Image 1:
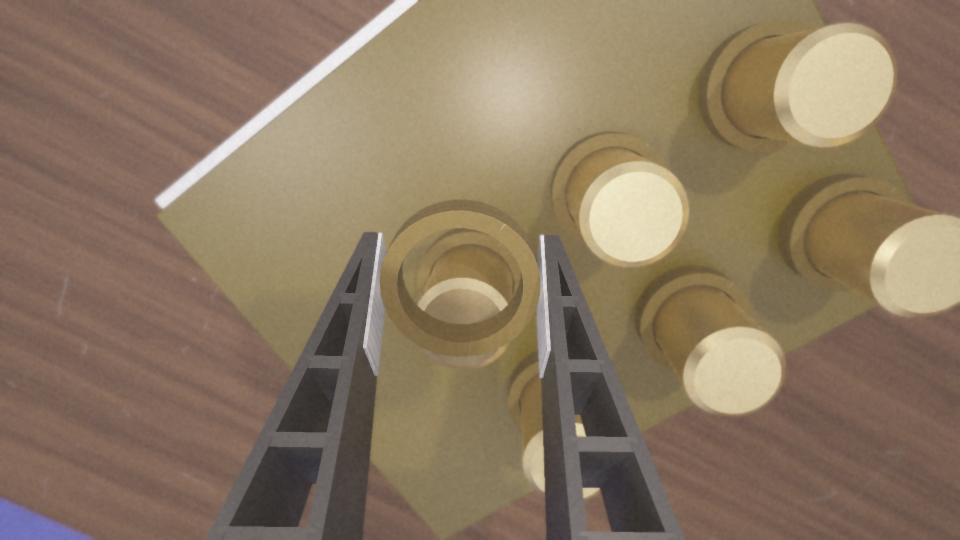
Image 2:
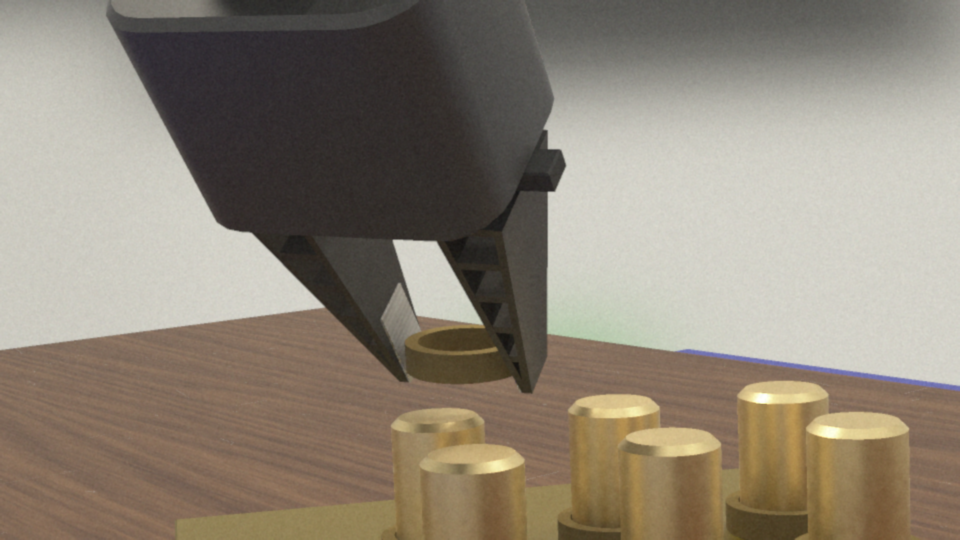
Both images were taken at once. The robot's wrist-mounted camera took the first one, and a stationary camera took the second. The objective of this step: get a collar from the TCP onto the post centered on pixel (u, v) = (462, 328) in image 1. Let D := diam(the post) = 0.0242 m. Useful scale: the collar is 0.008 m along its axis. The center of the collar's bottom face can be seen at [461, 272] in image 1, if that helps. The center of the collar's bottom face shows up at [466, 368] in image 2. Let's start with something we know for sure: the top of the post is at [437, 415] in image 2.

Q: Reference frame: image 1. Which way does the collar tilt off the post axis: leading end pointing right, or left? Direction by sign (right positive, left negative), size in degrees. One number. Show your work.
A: Leading end at [461, 272]
10 mm back along its center line: [459, 292]
If it were straight, that would be at [457, 287]
The difference has a component of 3.3 px right
At about 5.1 px/mm, that's 3.3 / 5.1 = 0.6 mm
Its back end leans asin(0.6 / 10) = 3° that way, so its leading end points left
Answer: -3
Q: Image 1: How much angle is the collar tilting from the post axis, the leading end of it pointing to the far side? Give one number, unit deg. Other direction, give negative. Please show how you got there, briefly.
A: If it were straight, the collar would be seen about 19° from end-on
It's seen about 23° from end-on
Its back end leans 23 - 19 = 4° to the far side, so its leading end points to the near side
Answer: -4
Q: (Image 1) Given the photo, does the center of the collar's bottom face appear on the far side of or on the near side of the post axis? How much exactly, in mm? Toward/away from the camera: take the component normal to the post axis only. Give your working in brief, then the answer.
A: Image 1: leading end at [461, 272], post at [462, 328]
Image 2: leading end at [466, 368], post at [437, 415]
Let g be the gap along the axis, d the offset away from image 1's camera, and s the offset to the right in image 1
s ≈ -3.0 mm
In image 1 it looks -11.6 mm out along the axis: 0.41 g + 0.91 d + 0.03 s = -11.6
In image 2 it looks 12.4 mm out along the axis: 0.98 g - 0.15 d - 0.12 s = 12.4
Solving: g = 9.7 mm, d = -17.0 mm
Answer: near side, 17.0 mm
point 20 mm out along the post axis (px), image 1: [454, 367]
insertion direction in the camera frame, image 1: [0.05, -0.31, 0.95]
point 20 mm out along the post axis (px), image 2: [433, 339]
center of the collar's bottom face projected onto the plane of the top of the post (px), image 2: [467, 403]
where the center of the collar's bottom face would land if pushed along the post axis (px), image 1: [465, 259]
